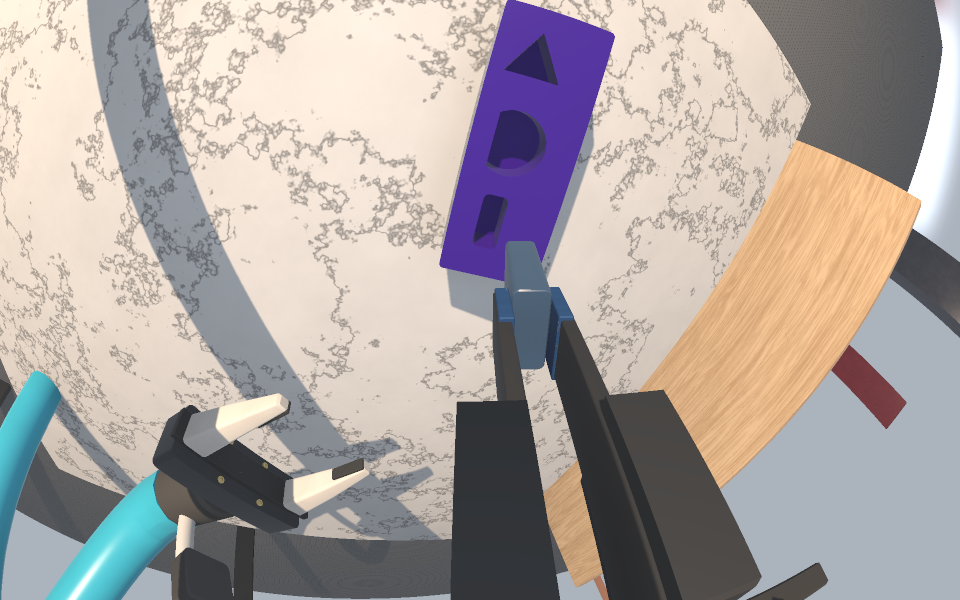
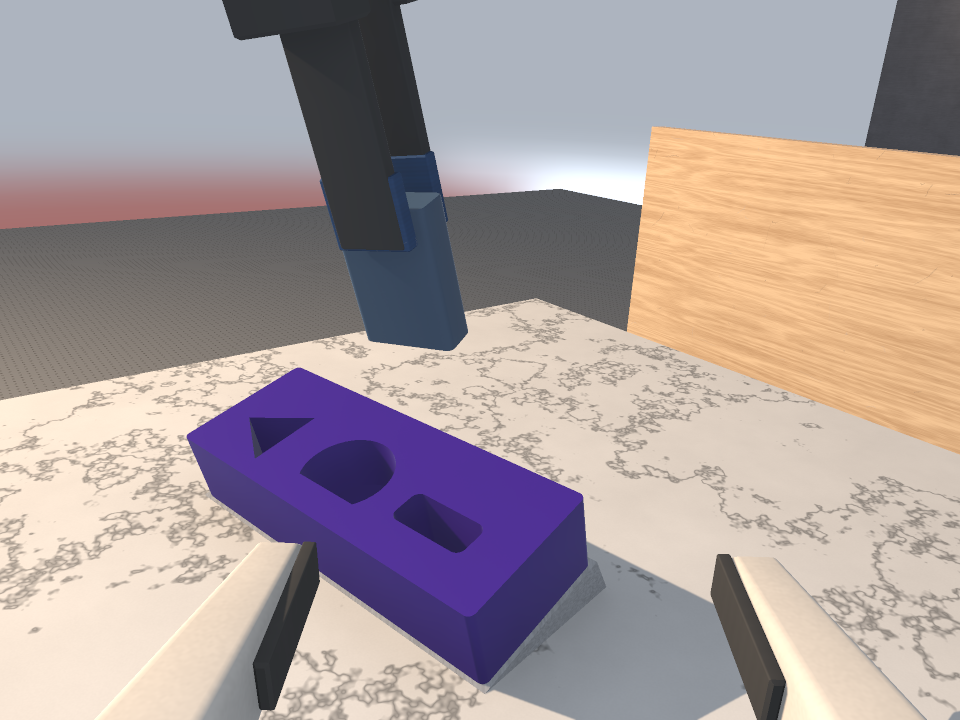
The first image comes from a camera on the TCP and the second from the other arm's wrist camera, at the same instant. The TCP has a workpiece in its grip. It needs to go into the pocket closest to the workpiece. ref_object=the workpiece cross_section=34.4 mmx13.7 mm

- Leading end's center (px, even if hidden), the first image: (519, 274)
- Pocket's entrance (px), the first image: (490, 222)
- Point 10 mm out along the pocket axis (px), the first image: (490, 227)
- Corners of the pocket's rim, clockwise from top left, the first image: (485, 193), (509, 199), (494, 250), (471, 244)
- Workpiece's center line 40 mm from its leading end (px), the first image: (527, 319)
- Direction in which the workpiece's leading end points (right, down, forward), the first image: [0.02, -0.48, 0.88]
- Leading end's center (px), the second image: (417, 336)
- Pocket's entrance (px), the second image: (437, 521)
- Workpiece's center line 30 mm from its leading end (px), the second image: (398, 256)
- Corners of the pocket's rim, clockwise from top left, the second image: (389, 515), (418, 491), (487, 528), (458, 556)
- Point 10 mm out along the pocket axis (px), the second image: (432, 502)
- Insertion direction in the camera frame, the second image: [0.13, 0.84, 0.54]
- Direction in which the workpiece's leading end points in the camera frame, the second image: [0.16, 0.83, 0.54]
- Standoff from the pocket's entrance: 77.4 mm
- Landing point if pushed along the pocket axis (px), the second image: (451, 502)
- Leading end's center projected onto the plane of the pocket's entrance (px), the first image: (507, 222)
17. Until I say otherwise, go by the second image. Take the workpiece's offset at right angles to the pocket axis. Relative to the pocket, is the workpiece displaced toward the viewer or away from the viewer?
Away from the viewer
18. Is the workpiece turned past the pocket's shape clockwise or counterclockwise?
counterclockwise
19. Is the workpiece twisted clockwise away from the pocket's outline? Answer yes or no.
No
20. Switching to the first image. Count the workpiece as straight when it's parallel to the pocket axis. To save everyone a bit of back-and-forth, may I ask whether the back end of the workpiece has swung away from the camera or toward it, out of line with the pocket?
Toward
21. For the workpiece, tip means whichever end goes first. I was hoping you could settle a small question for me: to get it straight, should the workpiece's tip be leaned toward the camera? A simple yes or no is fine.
Yes
